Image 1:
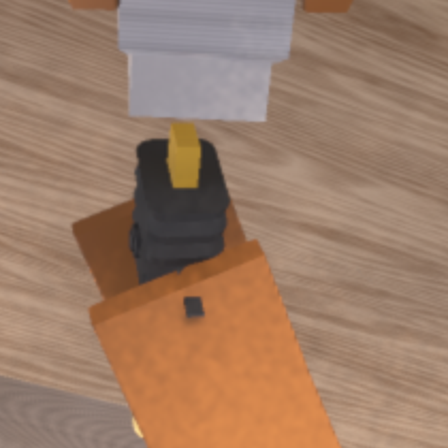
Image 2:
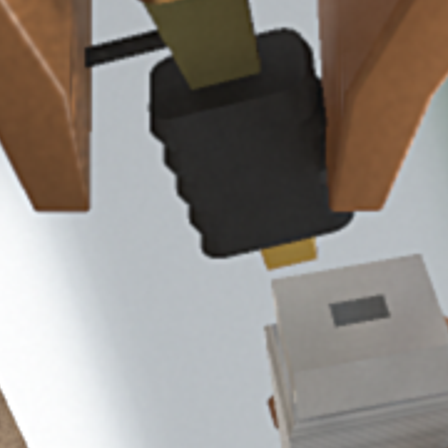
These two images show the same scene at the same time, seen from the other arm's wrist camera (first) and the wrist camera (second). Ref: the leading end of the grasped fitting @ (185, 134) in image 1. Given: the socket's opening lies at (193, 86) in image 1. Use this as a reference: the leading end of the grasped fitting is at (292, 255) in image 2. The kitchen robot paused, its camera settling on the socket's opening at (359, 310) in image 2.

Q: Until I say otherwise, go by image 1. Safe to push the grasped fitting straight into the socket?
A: Not yet. Tilt the grasped fitting's tail end 10° to the near side, pivoting on its tip. Turn it 6° counterclockwise, as seen from its tail end. Shift the grasped fitting 6.5 mm to the near side. Then guide it straight in.
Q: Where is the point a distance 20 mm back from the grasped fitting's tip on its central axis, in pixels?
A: (174, 254)
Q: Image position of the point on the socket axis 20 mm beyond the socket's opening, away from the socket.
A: (182, 235)
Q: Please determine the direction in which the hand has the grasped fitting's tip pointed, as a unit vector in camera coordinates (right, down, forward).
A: [0.14, -0.77, -0.62]
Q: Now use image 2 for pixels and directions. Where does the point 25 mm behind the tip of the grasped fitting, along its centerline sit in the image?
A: (218, 51)
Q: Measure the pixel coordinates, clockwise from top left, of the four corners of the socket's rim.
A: (328, 304), (383, 294), (390, 317), (335, 327)
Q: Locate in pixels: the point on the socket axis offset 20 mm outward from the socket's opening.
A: (348, 160)
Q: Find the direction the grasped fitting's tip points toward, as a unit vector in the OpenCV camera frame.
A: [0.21, 0.62, 0.76]
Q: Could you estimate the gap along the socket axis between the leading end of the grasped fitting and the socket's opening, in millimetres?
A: 9.4 mm
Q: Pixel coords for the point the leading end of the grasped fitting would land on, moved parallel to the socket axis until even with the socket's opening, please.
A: (300, 321)
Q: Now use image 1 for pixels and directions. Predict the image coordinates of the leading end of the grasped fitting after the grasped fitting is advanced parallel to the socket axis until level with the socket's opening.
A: (190, 64)
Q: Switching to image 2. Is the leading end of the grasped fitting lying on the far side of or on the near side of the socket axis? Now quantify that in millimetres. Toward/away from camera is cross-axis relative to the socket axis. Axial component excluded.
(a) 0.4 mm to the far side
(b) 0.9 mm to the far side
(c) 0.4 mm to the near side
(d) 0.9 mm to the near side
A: d
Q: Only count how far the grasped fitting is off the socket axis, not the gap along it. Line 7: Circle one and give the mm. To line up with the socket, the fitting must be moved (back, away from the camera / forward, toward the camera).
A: Back, away from the camera, 0.9 mm
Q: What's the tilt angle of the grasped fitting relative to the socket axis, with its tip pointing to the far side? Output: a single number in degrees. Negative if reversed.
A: +1
